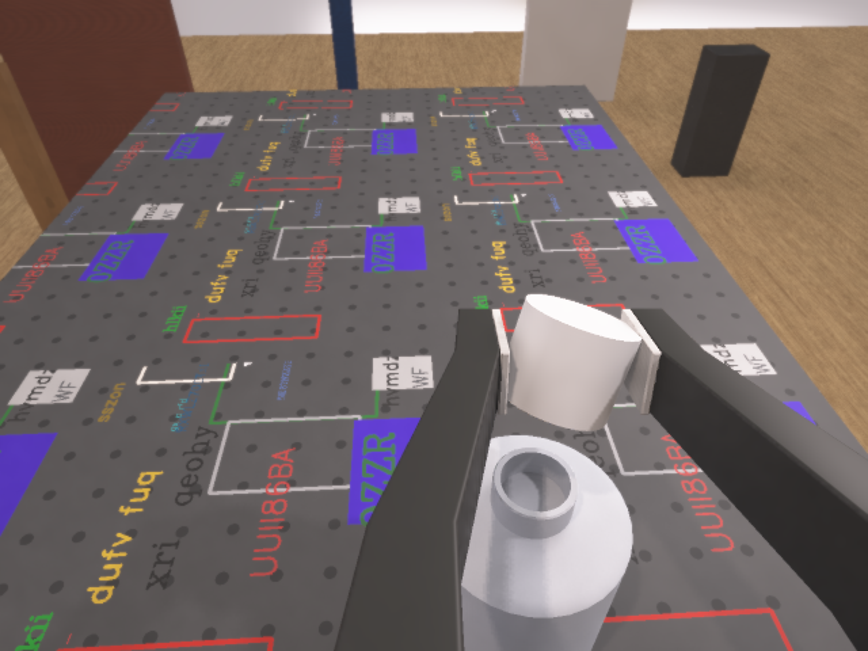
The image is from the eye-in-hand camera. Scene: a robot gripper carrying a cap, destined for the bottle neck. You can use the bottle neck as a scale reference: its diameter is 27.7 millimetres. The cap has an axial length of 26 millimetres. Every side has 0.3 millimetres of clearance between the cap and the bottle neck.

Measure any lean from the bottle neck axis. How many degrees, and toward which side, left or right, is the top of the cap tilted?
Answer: 9 degrees, right
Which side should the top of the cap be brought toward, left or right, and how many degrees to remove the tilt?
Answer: Left, 9°
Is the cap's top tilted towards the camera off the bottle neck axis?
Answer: No
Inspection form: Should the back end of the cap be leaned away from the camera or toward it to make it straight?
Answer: The back end should be leaned 26° toward the camera.
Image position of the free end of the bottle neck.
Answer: [535, 480]
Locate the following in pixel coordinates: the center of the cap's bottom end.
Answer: [550, 401]
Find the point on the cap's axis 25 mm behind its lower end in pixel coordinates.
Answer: [581, 320]
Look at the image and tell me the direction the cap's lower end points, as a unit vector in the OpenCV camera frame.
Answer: [-0.28, 0.91, 0.29]
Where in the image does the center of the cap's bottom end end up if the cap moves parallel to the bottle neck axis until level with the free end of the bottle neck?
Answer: [535, 479]
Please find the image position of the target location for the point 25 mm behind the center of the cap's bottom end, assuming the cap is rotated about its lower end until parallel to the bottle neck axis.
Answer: [563, 334]
